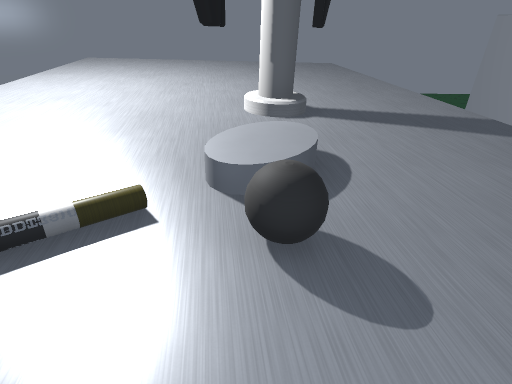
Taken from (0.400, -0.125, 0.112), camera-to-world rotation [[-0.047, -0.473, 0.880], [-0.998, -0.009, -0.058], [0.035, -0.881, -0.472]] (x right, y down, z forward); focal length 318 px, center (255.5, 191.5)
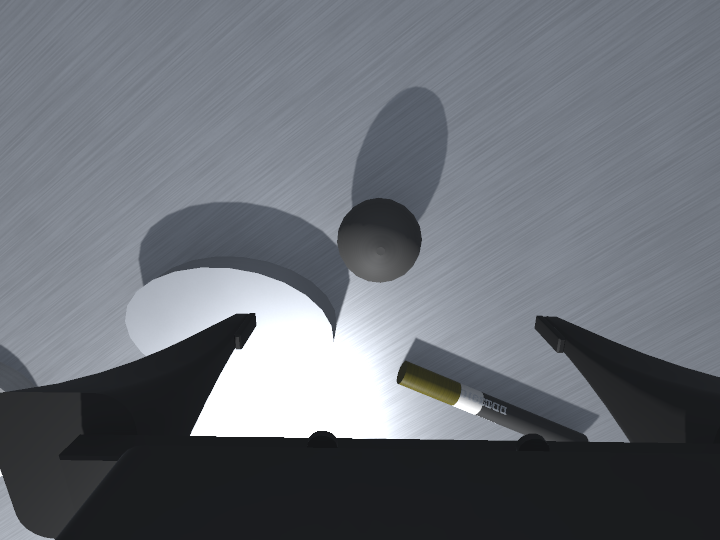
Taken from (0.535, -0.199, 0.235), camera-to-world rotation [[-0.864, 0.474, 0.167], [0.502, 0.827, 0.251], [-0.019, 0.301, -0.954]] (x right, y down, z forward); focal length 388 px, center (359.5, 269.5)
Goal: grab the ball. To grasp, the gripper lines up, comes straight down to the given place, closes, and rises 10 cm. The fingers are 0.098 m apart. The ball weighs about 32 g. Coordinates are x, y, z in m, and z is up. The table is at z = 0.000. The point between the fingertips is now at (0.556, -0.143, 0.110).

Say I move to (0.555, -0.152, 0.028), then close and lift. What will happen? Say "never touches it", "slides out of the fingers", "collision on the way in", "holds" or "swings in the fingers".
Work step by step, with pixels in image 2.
Open fingertips: (288, 243) and (467, 244)
Their height above the table: 0.028 m
Way in: clear.
The fingers overlap it by 0.019 m from their tips.
Width at the pads: 0.044 m
Once gripped, the pads press on it about 10° from head-on.
Weight: about 32 g
Center of mass: (379, 240), 0.001 m horizontally from the middle of where it's gripped
The pads can hold that.
Answer: holds

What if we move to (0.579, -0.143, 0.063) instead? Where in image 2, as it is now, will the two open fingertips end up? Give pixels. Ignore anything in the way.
(243, 300) and (448, 302)

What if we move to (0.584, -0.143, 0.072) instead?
(228, 312) and (442, 314)
